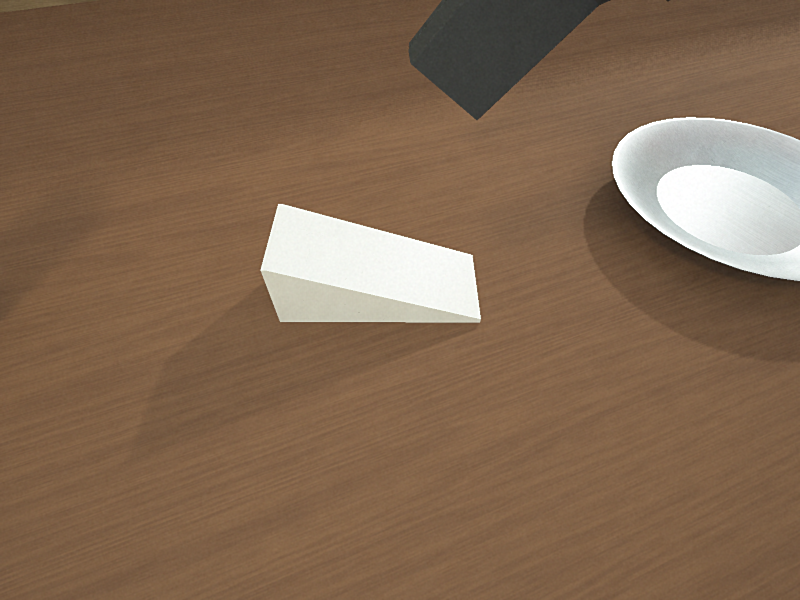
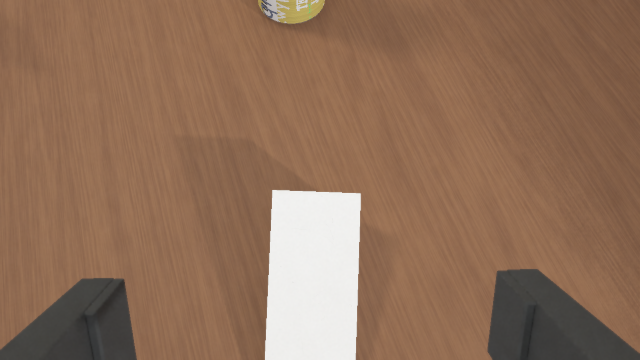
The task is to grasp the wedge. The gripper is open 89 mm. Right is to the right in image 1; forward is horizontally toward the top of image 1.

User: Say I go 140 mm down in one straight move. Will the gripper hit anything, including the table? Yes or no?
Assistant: Yes
